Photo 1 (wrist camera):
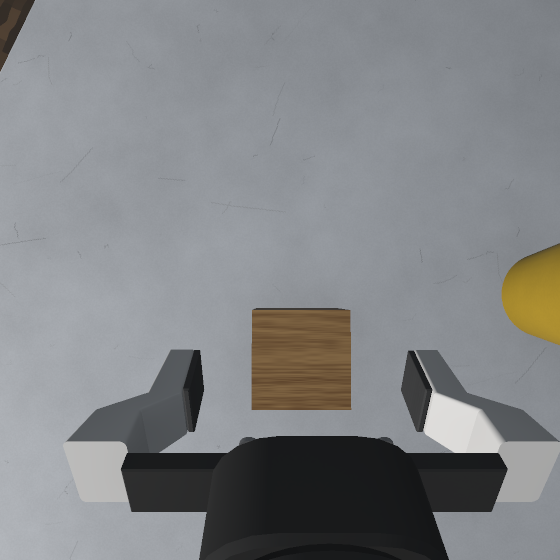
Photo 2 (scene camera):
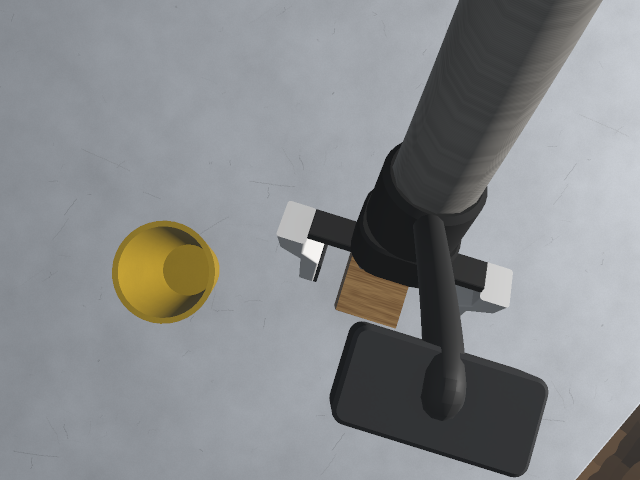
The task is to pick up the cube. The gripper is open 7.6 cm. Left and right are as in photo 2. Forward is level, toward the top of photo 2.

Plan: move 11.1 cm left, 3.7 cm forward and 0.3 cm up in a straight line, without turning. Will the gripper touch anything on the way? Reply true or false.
true
